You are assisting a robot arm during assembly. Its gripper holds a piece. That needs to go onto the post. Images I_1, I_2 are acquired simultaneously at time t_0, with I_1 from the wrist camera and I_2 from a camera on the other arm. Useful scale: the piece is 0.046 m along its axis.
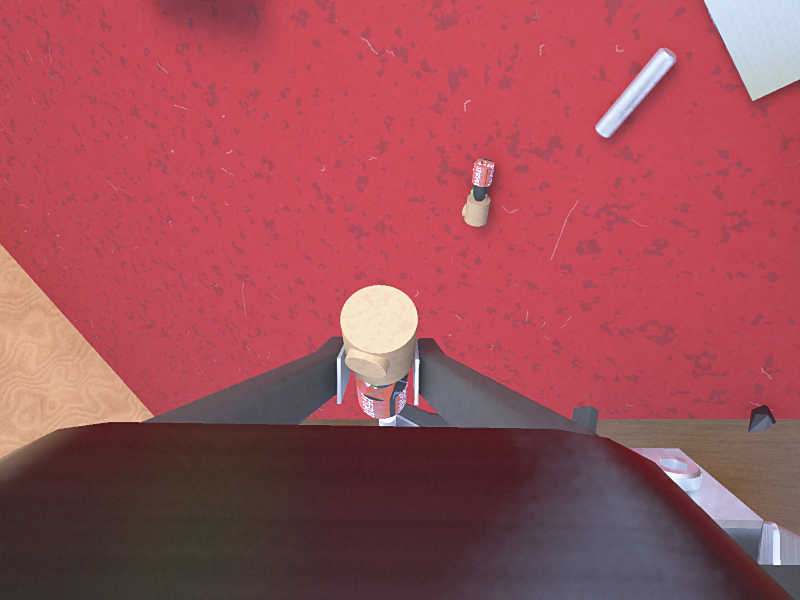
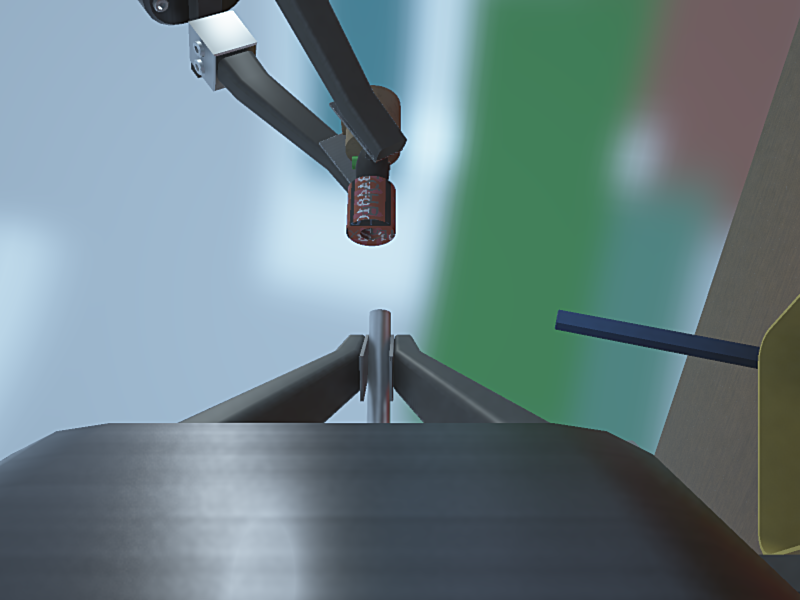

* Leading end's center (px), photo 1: x=382, y=396
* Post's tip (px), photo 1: x=387, y=414
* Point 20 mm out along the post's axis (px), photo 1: x=386, y=391
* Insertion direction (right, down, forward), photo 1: [-0.01, 0.50, 0.86]
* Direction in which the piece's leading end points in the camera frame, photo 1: [-0.01, 0.50, 0.86]
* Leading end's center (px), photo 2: x=370, y=234
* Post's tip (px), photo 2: x=380, y=313
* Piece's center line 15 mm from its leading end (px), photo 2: x=372, y=189
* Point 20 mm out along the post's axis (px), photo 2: x=381, y=245
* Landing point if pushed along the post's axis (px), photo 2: x=368, y=314
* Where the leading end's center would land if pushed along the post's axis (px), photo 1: x=383, y=422
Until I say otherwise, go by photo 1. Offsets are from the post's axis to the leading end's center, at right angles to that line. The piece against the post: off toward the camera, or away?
toward the camera
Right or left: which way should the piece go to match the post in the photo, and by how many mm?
Right, 1.2 mm
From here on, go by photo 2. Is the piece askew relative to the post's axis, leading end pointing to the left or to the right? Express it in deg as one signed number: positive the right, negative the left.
0
